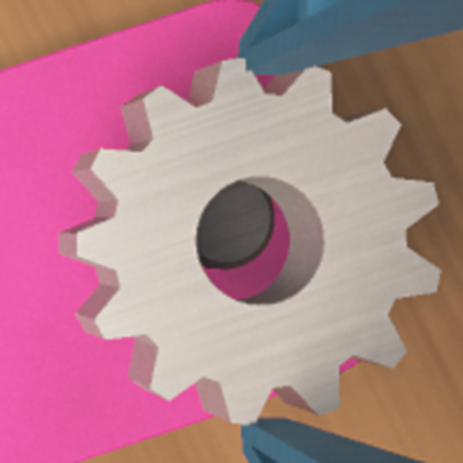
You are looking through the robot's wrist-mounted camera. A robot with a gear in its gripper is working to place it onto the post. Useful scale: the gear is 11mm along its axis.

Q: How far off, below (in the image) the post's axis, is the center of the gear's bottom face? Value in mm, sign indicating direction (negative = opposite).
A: 2.9

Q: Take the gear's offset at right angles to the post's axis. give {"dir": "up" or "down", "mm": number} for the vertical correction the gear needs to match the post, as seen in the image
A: {"dir": "up", "mm": 2.9}
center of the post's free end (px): [225, 217]
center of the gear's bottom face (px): [229, 239]
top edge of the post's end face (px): [225, 173]
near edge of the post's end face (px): [181, 217]
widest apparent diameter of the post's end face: 89 px
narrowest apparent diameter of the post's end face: 87 px
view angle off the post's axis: 18°
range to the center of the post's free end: 17.9 cm
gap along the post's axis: 1.9 mm
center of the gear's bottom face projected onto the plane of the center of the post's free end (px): [224, 239]
